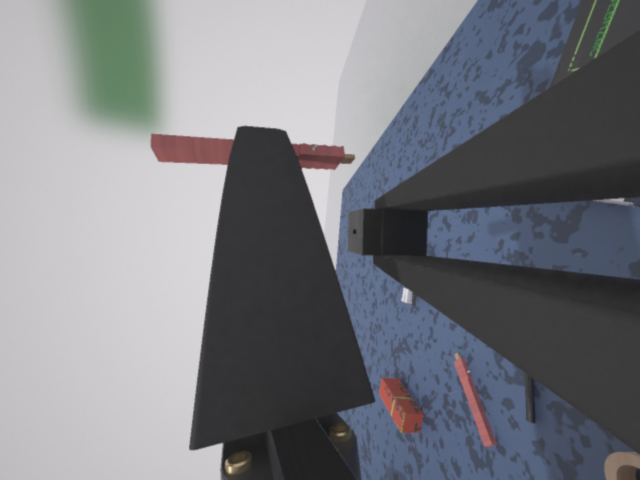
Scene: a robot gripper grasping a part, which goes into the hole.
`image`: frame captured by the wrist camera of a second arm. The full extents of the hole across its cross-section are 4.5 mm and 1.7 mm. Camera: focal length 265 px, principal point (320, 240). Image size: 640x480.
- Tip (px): (352, 159)
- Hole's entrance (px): (354, 231)
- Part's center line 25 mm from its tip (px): (284, 155)
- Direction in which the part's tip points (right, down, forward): [0.95, -0.04, 0.31]
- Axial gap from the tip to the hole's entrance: 2 mm
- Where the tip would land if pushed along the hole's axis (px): (357, 159)

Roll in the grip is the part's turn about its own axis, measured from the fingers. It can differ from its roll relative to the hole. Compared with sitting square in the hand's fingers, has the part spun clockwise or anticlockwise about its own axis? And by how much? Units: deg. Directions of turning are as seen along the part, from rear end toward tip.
Hard to tell from this view: somewhere between 16° clockwise and 22° anticlockwise. I'd look again from closer, or from another side.

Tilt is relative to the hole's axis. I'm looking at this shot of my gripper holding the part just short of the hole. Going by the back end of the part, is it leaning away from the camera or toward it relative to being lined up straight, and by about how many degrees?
Toward the camera, 9°

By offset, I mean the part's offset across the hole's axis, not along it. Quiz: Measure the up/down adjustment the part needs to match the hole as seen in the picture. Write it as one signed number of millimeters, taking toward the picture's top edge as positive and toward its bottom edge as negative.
-26 mm

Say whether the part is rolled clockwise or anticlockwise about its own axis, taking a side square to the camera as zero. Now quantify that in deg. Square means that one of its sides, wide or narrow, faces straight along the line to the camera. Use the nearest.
Unclear from this view: probably between 2° clockwise and 37° anticlockwise. I'd look again from closer, or from another side.

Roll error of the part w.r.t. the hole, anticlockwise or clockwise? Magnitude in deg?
Unclear from this view: somewhere between 5° clockwise and 33° anticlockwise. A closer look or another angle would help.

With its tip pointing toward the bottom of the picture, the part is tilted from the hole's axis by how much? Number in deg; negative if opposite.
-2
